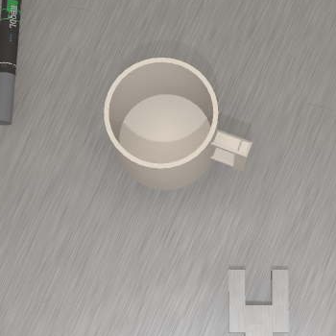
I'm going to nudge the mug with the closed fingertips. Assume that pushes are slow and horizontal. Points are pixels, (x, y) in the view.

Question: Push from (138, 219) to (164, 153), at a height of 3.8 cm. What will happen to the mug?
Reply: It slides along with almost no turn.
